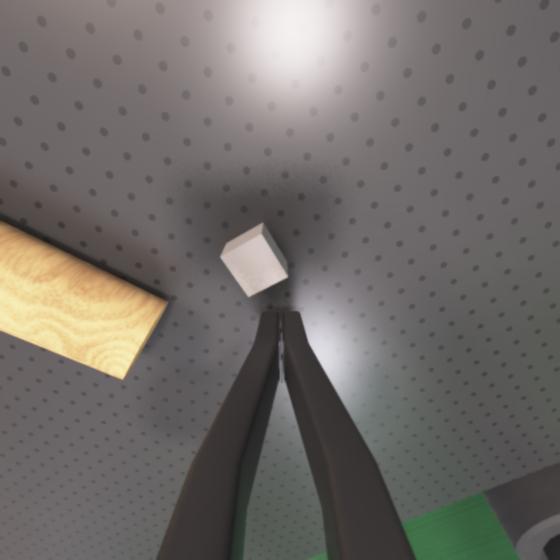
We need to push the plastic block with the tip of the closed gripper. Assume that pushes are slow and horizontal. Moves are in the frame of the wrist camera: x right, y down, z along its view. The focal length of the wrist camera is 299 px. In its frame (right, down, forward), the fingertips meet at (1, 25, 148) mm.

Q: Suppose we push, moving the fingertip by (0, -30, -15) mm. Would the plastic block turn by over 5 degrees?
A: Yes.
